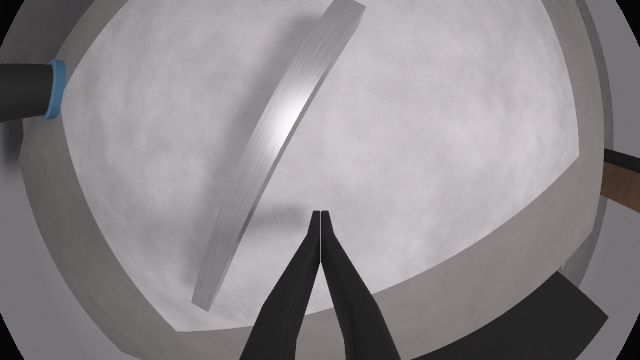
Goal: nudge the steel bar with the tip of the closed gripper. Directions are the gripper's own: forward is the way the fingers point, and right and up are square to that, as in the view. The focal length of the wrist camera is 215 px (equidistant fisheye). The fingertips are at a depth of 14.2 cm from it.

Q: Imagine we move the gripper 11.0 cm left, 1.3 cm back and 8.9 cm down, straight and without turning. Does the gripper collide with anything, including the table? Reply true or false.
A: true

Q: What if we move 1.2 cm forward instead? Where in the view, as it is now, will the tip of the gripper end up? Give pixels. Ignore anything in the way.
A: (320, 217)

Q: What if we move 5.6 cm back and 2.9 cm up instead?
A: (320, 221)

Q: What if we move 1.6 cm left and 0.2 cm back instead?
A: (296, 226)

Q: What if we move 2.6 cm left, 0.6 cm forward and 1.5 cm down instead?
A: (285, 238)

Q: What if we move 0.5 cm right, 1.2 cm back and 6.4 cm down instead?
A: (327, 303)

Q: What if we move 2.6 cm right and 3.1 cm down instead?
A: (356, 261)

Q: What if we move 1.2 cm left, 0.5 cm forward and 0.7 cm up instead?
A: (302, 211)
